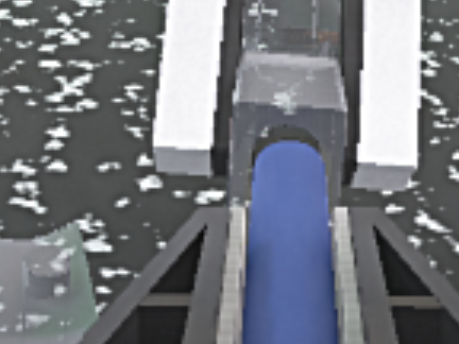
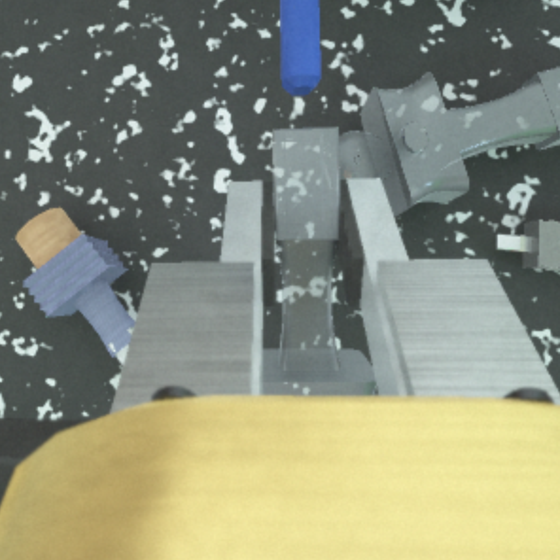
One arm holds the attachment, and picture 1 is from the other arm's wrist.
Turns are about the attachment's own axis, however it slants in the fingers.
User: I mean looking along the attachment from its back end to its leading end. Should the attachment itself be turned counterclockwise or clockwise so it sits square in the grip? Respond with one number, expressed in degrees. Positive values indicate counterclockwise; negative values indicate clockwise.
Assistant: 0
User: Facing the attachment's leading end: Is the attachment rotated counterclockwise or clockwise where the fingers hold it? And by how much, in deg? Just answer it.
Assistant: 0°
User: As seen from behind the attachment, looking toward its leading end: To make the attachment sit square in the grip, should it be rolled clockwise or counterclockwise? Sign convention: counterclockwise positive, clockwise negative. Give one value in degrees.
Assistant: 0
